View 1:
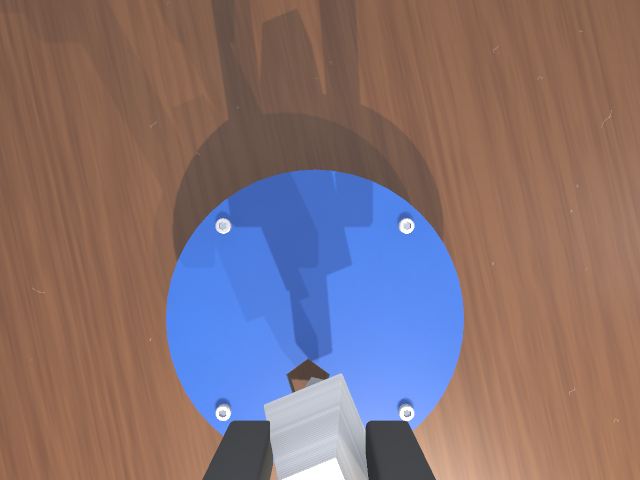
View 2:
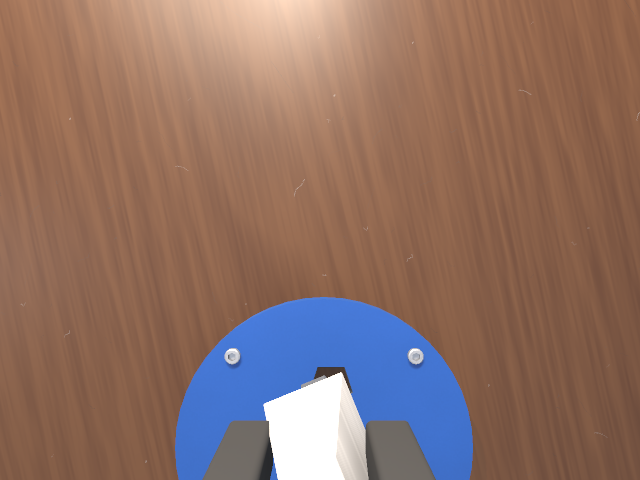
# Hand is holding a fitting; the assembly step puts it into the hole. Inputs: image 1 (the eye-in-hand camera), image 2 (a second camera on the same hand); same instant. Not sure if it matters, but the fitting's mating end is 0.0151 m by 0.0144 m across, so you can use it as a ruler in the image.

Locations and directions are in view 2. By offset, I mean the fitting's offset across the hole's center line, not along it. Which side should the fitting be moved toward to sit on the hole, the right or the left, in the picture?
right

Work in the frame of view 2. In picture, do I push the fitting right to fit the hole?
Yes

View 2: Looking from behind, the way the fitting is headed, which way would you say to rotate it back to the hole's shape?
Clockwise.

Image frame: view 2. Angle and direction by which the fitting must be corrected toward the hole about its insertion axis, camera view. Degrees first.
22.2° clockwise

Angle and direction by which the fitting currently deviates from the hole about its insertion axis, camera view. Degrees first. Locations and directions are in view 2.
22.2° counterclockwise

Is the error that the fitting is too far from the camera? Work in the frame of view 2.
No
